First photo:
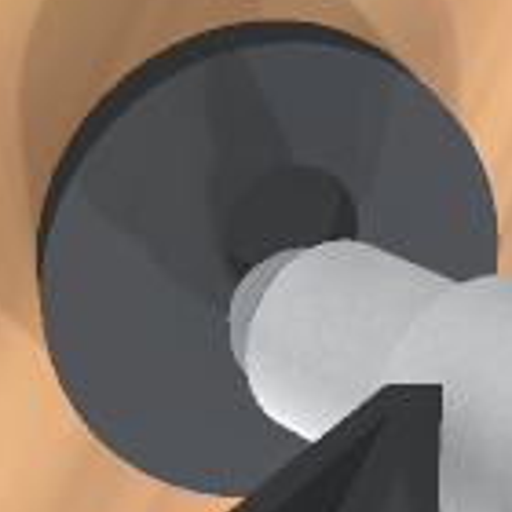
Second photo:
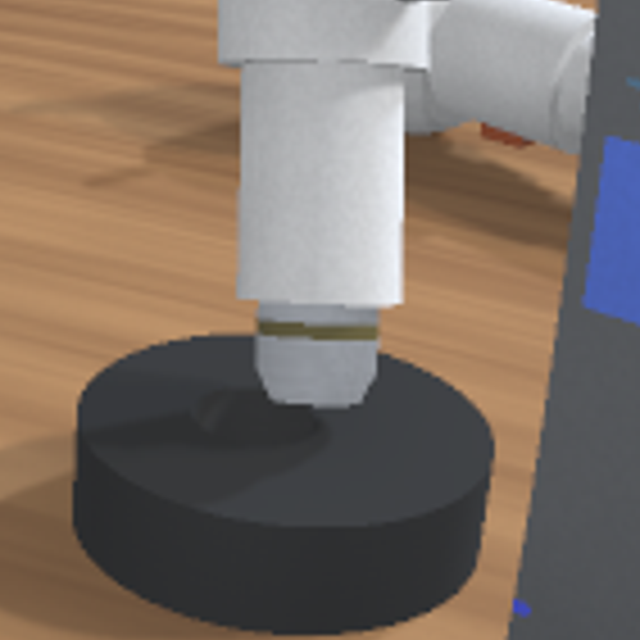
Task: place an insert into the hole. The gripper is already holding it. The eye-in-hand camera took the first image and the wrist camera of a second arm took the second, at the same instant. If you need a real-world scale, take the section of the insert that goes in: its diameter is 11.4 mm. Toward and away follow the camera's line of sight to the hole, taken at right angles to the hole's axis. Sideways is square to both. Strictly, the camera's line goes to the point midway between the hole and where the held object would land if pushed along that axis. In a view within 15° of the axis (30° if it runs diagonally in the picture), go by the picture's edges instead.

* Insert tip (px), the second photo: (315, 400)
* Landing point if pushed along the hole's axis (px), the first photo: (268, 297)
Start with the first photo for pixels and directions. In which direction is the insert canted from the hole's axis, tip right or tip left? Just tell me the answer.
Left
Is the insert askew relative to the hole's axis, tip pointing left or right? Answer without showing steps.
Left
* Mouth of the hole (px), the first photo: (291, 232)
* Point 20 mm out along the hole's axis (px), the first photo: (331, 303)
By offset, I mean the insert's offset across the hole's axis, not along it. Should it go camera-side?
Yes.
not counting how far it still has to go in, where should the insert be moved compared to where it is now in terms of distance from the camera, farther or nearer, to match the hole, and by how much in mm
nearer, 4.1 mm
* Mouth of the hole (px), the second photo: (252, 415)
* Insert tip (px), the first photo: (273, 307)
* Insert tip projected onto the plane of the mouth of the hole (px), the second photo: (312, 427)
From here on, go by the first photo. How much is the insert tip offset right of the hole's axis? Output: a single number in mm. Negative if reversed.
-4.2
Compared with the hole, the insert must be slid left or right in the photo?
Right
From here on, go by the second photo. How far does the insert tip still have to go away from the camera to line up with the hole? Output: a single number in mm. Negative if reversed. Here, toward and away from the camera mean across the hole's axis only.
+1.2
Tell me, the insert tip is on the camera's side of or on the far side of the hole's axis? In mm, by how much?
1.2 mm to the camera's side
